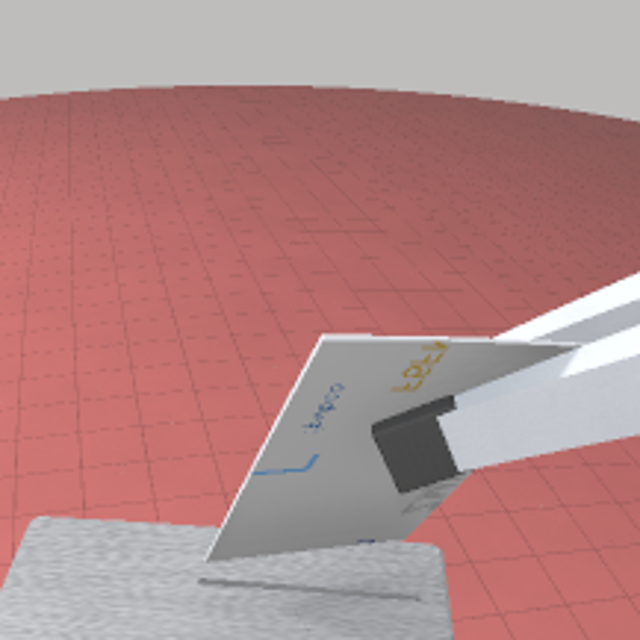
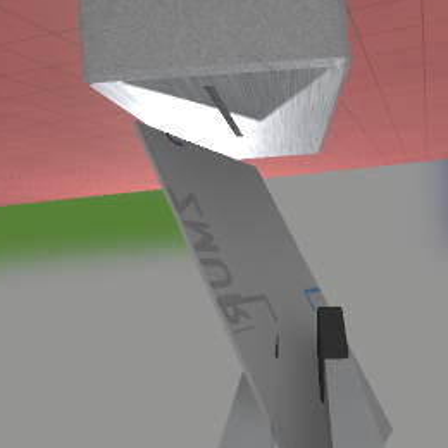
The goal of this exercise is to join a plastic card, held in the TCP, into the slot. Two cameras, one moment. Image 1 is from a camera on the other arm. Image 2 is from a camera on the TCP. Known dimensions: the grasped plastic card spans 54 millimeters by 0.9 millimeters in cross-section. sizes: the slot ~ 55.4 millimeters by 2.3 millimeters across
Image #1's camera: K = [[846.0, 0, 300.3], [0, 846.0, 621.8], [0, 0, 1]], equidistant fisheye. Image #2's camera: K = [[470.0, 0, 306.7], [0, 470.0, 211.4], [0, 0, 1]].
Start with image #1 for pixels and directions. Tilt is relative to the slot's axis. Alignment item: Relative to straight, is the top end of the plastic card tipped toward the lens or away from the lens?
The top end is tipped 23° toward the lens.

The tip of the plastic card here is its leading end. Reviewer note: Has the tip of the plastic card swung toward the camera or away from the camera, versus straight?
The tip has swung 23° away from the camera.

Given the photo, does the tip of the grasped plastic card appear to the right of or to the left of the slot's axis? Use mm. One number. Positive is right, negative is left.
-1.0

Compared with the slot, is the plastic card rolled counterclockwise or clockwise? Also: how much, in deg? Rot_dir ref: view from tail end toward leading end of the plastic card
22° counterclockwise

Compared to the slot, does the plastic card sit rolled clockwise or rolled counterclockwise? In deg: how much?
22° counterclockwise

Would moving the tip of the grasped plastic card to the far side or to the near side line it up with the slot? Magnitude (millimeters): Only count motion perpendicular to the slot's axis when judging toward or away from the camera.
6.3 mm to the near side

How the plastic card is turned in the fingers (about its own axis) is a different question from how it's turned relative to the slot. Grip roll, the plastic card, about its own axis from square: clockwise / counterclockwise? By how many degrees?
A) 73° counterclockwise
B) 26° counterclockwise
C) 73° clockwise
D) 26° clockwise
B
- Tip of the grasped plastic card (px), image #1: [309, 549]
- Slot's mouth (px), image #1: [309, 589]
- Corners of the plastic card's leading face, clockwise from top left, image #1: [209, 559], [399, 537], [400, 540], [210, 562]
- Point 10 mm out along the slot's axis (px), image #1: [312, 559]
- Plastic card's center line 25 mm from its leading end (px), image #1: [344, 503]
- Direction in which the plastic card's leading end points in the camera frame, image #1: [-0.30, 0.33, 0.89]
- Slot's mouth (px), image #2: [227, 117]
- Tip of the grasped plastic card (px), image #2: [206, 148]
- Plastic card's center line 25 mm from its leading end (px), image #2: [246, 229]
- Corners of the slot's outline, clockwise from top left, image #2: [202, 86], [213, 85], [243, 136], [236, 136]
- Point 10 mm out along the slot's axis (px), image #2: [230, 154]
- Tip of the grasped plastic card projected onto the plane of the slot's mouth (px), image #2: [204, 119]
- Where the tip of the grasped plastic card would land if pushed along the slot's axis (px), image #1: [307, 572]

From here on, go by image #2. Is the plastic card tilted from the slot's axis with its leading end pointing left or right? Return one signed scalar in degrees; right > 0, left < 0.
-20

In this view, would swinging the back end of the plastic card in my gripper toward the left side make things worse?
No
